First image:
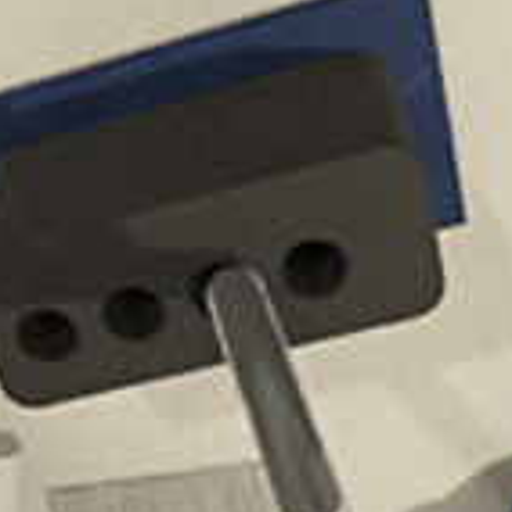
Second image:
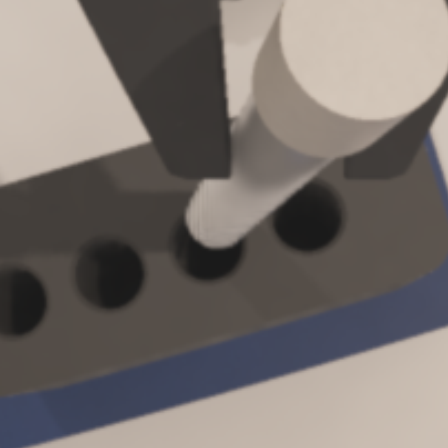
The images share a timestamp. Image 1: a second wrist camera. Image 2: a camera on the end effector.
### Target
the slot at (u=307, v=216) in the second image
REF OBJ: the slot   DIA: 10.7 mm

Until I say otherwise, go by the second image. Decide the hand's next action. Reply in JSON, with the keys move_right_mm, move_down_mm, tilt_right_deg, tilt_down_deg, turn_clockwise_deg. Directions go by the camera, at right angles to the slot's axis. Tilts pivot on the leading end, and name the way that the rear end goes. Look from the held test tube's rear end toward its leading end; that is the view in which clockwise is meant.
{"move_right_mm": 13.2, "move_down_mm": -0.8, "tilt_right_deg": -9, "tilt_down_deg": 0, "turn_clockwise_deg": 0}
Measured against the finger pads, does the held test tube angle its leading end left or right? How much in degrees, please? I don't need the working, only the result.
Left, 9 deg
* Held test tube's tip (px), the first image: (234, 290)
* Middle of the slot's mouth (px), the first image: (313, 270)
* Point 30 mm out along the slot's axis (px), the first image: (328, 365)
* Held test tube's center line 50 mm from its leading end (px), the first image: (299, 471)
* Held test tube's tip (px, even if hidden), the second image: (217, 217)
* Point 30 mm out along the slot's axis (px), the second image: (310, 189)
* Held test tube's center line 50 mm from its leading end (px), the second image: (260, 164)
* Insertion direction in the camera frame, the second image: [0.00, 0.15, 0.99]
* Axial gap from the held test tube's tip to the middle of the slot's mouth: 5.5 mm
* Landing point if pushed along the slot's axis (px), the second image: (219, 221)
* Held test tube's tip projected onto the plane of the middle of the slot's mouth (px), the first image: (233, 274)
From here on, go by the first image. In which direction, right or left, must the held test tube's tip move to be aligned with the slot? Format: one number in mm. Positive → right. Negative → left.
+13.2
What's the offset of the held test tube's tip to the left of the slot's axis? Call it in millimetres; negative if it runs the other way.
+13.2
